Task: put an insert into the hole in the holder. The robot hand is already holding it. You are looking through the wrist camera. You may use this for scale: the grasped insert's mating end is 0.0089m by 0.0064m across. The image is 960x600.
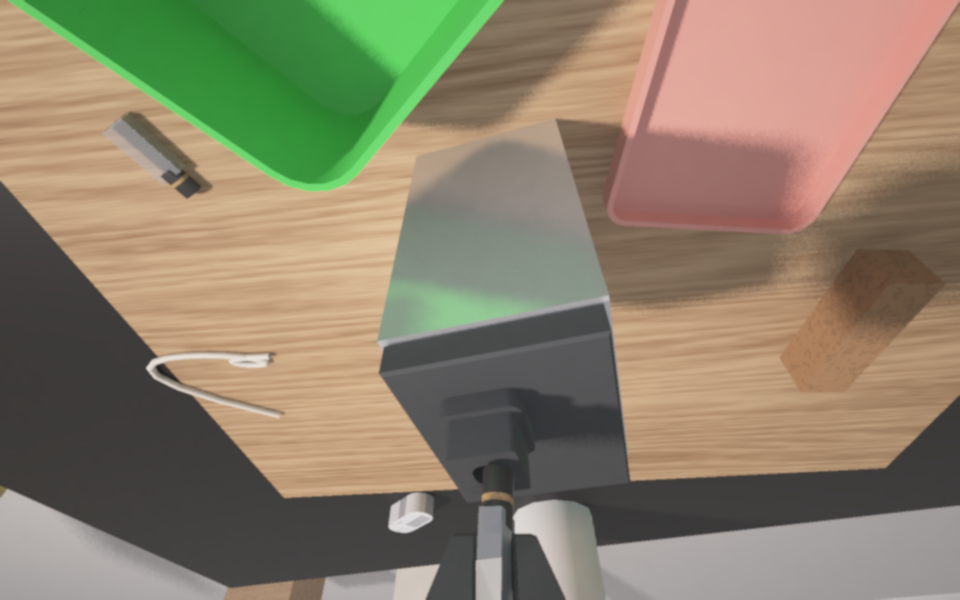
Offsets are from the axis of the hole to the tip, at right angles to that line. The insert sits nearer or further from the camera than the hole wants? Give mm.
Nearer, 4 mm.
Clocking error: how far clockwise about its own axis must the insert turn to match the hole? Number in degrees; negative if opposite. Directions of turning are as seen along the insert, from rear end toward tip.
+0.1
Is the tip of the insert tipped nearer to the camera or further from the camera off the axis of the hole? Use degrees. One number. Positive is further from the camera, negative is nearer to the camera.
-8.5
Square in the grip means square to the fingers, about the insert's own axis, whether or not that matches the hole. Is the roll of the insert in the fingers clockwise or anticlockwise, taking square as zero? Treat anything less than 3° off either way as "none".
anticlockwise
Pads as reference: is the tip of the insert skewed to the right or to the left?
right
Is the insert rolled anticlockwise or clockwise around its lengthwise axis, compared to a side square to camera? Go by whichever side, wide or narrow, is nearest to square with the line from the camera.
anticlockwise
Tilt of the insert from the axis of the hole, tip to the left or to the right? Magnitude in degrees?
3.0° right
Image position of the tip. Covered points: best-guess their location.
(498, 470)
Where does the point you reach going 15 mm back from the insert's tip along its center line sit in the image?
(497, 540)
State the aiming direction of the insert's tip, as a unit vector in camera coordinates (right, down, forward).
[0.05, -0.79, 0.62]
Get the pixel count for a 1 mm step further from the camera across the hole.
2.0
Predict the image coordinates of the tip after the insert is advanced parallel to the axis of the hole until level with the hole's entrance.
(498, 467)
